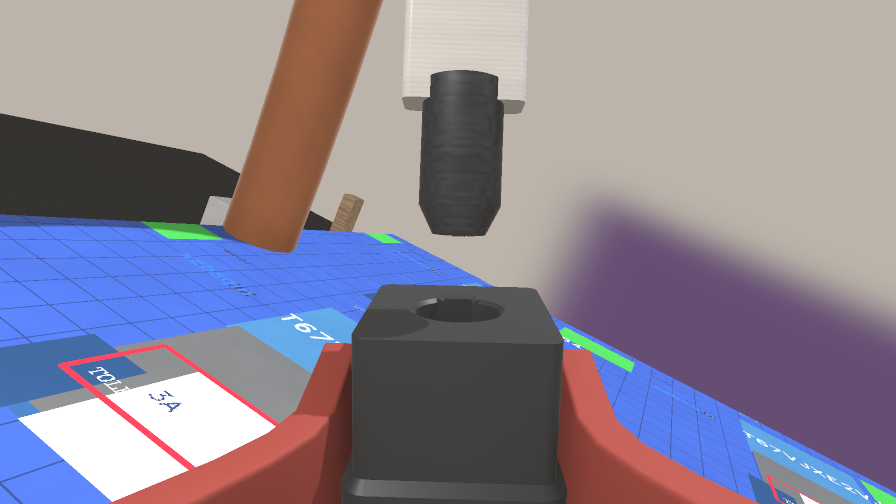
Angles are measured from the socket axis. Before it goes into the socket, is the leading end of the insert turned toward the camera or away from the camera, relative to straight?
toward

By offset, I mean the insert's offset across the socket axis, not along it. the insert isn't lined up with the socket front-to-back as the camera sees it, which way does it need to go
back, away from the camera

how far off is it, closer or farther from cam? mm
closer, 5 mm
